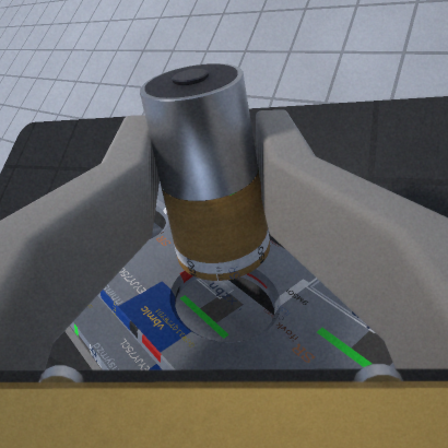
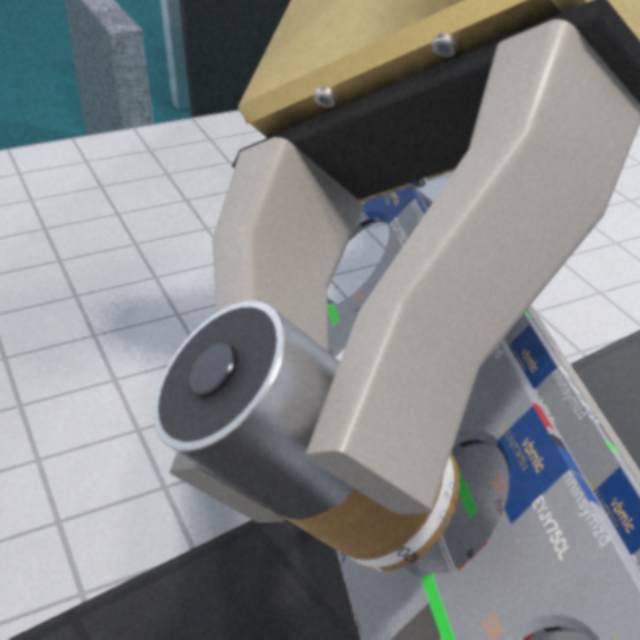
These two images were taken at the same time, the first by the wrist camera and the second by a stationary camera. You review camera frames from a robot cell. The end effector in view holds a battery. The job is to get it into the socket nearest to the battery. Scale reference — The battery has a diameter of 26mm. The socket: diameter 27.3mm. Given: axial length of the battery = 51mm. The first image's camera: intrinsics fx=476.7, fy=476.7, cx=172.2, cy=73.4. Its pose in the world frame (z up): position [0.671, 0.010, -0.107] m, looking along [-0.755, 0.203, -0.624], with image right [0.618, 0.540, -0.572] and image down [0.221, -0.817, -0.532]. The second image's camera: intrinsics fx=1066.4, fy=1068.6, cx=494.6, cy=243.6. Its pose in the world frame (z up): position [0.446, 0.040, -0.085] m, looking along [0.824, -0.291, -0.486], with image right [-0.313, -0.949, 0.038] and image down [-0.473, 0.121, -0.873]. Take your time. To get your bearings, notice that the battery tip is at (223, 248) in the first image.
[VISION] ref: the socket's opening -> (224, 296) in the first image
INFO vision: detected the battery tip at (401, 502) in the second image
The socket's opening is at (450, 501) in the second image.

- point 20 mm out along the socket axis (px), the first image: (225, 234)
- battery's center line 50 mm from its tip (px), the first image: (190, 79)
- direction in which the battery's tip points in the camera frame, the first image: [0.19, 0.94, 0.28]
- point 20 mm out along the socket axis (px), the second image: (376, 457)
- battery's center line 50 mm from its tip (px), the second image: (216, 371)
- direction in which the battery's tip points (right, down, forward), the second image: [0.51, 0.56, 0.65]
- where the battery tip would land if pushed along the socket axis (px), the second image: (444, 527)
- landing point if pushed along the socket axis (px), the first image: (222, 283)
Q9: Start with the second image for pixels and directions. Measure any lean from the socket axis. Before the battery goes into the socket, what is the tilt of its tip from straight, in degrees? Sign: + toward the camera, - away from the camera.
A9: -9°
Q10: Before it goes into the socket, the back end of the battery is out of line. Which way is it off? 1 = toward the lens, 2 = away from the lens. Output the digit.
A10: 1
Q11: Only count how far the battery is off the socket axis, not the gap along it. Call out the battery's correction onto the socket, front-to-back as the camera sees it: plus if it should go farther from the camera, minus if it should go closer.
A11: +2 mm
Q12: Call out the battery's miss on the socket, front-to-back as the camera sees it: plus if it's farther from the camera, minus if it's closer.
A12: -2 mm
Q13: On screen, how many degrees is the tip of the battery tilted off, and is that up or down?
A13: 4°, down
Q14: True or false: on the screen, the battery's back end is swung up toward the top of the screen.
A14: True
